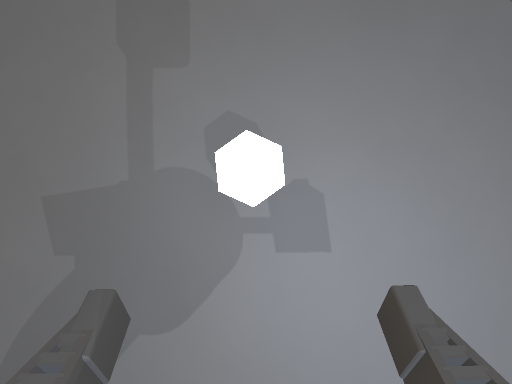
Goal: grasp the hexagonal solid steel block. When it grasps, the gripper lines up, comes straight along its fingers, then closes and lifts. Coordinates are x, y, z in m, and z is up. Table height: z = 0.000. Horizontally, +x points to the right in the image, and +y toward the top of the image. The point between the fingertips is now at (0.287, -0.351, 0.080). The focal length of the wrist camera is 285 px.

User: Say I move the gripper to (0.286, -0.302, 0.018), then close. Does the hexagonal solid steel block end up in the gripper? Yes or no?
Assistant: Yes

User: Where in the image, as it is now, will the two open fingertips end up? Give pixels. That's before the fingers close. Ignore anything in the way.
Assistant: (168, 176) and (333, 174)

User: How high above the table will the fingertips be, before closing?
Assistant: 0.018 m

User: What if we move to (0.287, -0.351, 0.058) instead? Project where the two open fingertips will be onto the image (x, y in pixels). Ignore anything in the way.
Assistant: (145, 283) and (358, 280)

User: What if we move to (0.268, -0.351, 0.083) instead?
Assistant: (66, 308) and (333, 304)

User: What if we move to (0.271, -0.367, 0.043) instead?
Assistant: (125, 304) and (316, 301)

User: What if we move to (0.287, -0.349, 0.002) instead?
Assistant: (179, 248) and (327, 246)
